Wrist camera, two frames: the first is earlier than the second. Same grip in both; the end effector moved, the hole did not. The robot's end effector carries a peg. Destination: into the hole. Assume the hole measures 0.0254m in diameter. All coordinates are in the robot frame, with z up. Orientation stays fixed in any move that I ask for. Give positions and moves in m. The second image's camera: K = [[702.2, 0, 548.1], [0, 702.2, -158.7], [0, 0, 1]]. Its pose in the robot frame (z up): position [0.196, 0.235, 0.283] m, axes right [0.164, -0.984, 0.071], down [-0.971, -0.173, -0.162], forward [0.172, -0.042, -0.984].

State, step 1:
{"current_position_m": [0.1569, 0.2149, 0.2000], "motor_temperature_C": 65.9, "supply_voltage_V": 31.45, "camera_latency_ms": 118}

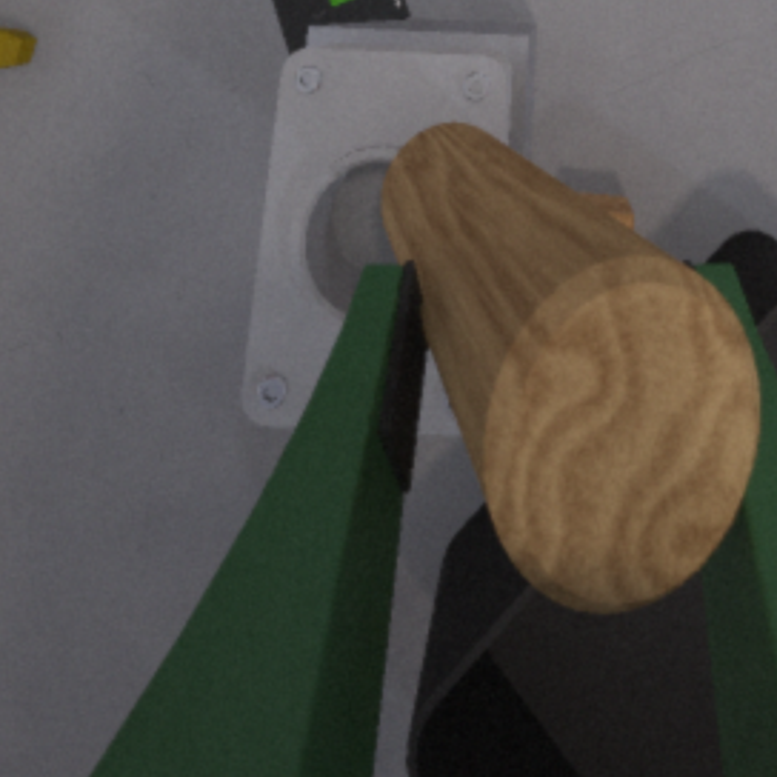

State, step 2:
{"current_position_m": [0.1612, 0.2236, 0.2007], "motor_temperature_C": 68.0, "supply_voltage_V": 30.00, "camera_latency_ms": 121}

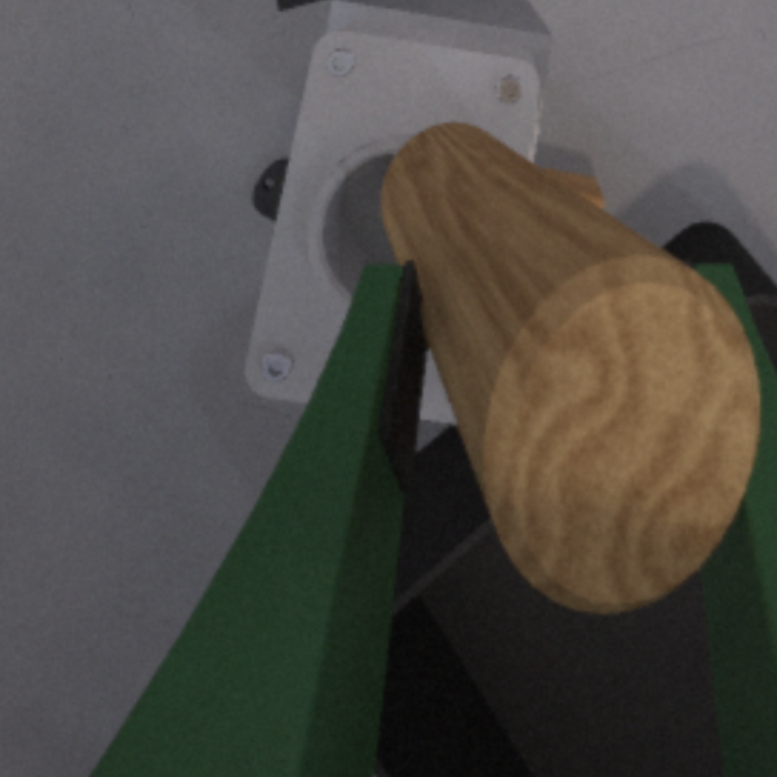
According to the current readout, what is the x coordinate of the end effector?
0.1612 m
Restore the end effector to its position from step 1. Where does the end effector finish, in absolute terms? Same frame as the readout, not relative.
[0.1569, 0.2149, 0.2000]
